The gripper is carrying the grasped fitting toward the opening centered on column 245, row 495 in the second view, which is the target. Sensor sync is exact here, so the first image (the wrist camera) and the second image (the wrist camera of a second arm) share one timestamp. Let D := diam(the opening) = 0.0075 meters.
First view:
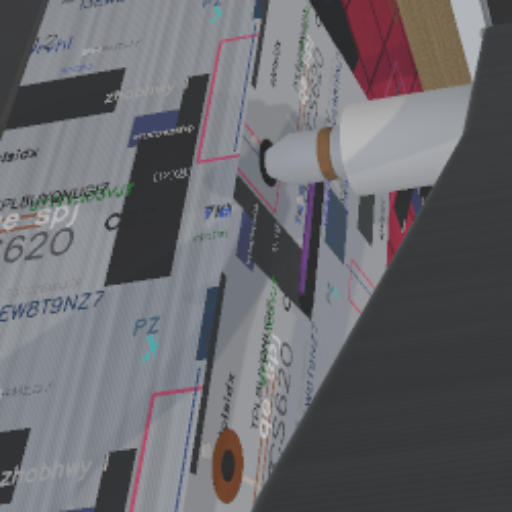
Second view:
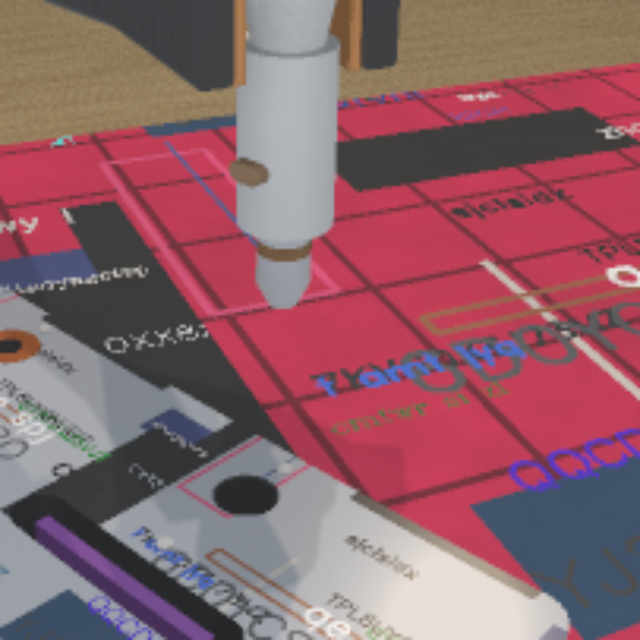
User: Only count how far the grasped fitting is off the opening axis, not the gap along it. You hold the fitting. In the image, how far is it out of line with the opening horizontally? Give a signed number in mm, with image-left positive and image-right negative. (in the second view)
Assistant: -4 mm
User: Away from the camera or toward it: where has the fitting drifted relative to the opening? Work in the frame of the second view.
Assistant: Away from it
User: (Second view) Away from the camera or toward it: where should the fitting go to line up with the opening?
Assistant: Toward it
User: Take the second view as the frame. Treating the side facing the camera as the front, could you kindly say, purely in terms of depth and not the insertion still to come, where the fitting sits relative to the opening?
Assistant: Behind it
